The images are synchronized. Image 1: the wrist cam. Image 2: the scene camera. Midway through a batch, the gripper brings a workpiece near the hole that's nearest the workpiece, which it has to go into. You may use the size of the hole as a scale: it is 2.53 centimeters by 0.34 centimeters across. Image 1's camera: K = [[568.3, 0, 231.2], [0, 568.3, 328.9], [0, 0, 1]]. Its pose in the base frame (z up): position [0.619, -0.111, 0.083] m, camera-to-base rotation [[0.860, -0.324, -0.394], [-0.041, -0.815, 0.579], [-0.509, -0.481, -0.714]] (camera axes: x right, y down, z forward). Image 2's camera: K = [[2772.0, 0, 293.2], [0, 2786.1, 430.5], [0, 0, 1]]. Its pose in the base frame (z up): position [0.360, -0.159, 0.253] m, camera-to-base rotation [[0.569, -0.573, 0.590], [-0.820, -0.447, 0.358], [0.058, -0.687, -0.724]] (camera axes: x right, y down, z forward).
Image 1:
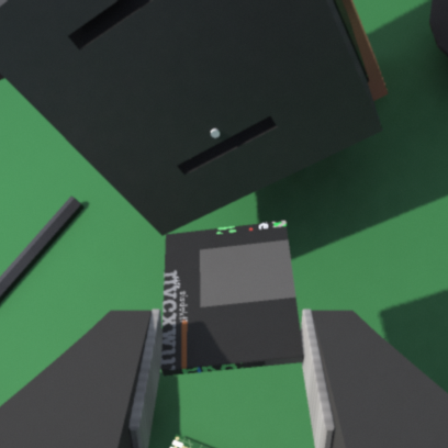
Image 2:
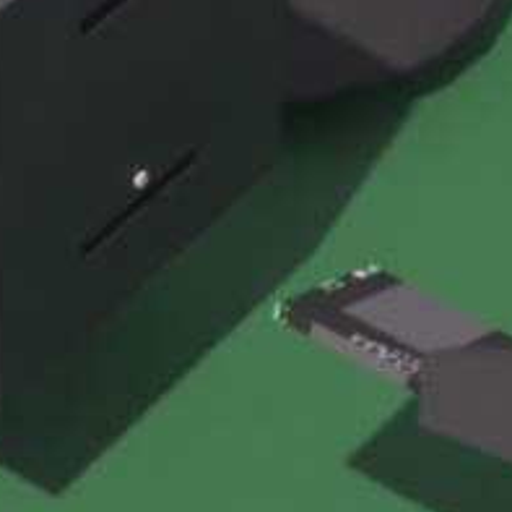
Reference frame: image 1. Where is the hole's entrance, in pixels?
(225, 146)

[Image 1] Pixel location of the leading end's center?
(225, 230)

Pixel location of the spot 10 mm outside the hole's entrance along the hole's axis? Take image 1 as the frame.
(227, 175)

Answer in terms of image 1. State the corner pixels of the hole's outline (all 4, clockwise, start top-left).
(176, 165), (270, 115), (277, 126), (184, 175)

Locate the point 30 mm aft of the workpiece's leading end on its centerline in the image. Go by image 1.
(231, 356)

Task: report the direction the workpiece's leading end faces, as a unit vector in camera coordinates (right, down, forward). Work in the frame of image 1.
[-0.04, -0.81, 0.58]

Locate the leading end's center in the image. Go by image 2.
(322, 289)

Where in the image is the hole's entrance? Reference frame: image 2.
(139, 205)

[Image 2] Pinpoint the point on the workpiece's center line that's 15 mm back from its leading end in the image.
(421, 341)

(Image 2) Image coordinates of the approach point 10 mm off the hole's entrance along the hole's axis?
(201, 237)

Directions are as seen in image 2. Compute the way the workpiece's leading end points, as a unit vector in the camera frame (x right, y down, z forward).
[-0.82, -0.45, 0.36]

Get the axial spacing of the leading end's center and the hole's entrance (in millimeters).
29 mm

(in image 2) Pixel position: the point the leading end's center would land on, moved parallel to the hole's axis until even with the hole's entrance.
(140, 194)

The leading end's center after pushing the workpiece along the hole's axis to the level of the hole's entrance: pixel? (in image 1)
(221, 141)

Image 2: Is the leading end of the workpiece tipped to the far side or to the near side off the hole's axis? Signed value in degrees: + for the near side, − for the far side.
0.0

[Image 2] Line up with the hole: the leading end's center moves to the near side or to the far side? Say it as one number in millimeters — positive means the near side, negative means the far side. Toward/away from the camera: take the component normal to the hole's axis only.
-1

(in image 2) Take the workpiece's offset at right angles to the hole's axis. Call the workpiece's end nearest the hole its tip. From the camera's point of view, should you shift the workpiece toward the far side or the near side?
The far side

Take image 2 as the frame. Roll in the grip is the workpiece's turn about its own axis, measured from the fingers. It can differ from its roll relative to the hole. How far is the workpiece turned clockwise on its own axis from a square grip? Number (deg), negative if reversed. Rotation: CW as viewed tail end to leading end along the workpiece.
-6.8

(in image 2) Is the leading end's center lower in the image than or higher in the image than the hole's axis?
higher

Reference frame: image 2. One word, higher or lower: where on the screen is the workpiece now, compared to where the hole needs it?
higher

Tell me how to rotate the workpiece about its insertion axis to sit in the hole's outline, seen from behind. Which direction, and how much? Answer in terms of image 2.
Counterclockwise, 23.8 degrees

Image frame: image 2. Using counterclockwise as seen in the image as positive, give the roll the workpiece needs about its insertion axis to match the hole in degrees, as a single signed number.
23.8
